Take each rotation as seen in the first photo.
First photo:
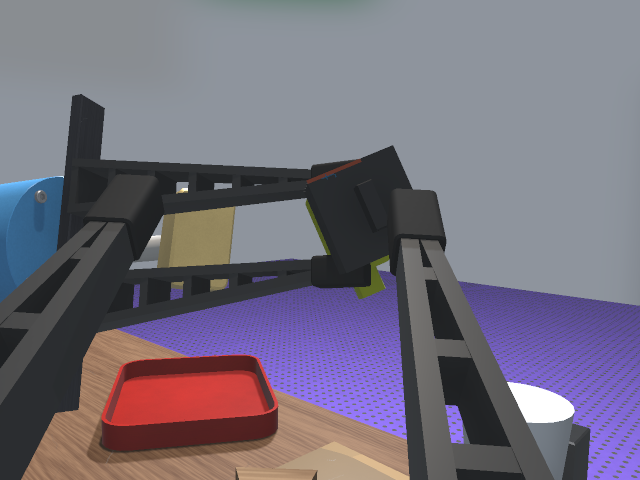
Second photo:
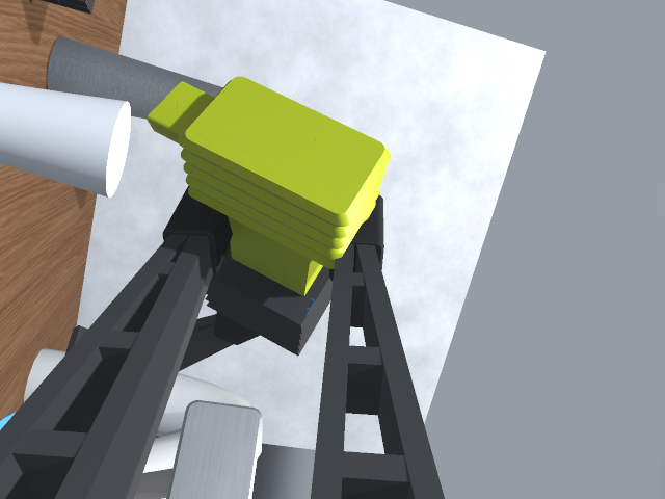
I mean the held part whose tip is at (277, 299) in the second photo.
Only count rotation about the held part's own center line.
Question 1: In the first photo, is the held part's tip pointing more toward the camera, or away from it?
toward
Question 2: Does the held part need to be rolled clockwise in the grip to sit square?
yes
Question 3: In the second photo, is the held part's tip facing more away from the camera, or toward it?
away
